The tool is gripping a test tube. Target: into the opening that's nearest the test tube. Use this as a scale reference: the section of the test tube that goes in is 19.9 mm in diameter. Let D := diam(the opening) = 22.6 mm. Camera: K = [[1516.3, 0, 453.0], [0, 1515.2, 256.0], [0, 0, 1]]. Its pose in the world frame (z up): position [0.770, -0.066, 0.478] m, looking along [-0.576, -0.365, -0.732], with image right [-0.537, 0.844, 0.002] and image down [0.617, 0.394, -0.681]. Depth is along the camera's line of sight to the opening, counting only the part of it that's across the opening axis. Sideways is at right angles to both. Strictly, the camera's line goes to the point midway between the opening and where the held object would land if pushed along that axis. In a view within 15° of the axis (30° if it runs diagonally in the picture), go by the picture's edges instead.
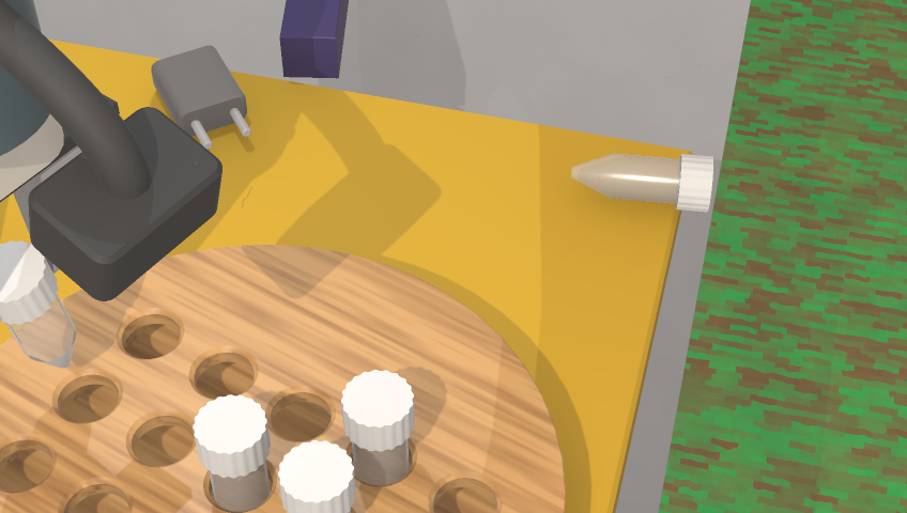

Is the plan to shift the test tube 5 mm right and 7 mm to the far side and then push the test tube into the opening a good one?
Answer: Not yet. That move goes the wrong way. Swing the test tube's top 8.1° right and 6.8° to the far side, pivoting on its tip. Shift the test tube 5 mm right and 7 mm to the near side. Then push it straight in.
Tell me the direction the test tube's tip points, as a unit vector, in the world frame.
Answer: [-0.18, -0.01, -0.98]
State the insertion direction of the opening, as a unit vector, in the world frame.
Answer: [0.00, 0.00, -1.00]
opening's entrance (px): (87, 395)
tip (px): (63, 362)
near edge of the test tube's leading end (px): (65, 367)
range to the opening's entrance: 58.1 cm
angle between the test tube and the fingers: 10.6°
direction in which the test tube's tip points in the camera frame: [0.09, 0.55, 0.83]
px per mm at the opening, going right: 2.8
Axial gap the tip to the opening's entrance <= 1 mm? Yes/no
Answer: no
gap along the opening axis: 13 mm
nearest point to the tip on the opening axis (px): (81, 373)
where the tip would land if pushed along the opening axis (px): (70, 384)
